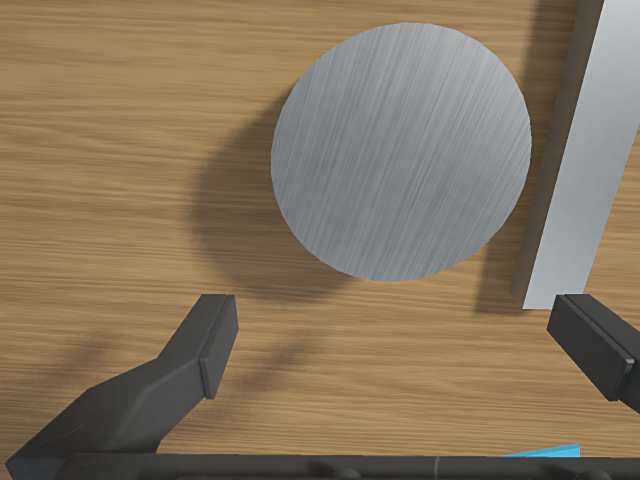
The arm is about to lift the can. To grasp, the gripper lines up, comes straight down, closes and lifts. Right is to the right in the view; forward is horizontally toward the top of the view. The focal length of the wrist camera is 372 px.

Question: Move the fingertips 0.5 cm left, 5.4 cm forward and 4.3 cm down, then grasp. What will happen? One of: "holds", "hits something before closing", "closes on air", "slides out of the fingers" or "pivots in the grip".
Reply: hits something before closing

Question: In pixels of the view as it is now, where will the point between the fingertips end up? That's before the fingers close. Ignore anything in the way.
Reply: (368, 105)

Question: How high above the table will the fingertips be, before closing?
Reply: 2.2 cm

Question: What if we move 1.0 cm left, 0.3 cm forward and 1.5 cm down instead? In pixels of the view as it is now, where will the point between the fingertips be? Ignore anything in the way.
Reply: (356, 276)

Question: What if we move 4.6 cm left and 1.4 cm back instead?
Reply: (239, 348)

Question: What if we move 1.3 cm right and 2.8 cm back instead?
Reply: (425, 385)

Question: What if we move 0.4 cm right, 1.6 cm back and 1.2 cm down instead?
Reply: (393, 329)

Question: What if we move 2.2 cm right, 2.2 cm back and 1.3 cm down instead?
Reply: (444, 345)

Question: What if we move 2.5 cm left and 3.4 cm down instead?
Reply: (311, 259)

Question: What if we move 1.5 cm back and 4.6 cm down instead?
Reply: (372, 278)

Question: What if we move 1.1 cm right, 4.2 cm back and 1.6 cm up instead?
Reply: (425, 459)
